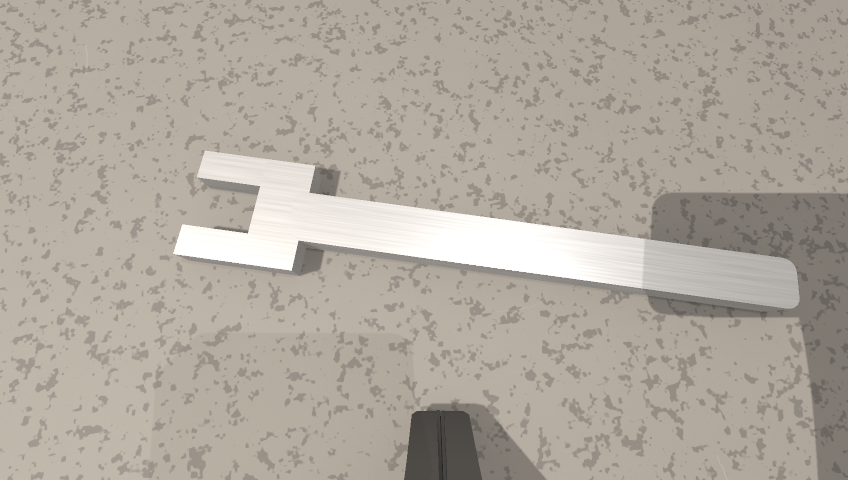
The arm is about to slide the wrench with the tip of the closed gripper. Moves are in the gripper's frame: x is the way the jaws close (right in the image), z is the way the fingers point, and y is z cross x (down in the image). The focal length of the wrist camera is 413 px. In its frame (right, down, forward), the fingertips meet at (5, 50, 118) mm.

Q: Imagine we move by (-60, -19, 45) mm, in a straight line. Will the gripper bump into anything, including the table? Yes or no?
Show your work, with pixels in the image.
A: Path of the gripper's tip: (439, 415) to (260, 258)
Height above the table: 4 mm to -7 mm
After 15 mm, a finger hits the table at (397, 385).
Answer: Yes

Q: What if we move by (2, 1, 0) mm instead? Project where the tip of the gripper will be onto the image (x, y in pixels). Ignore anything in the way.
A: (445, 417)

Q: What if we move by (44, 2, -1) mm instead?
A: (591, 425)

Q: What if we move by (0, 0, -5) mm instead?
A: (440, 433)
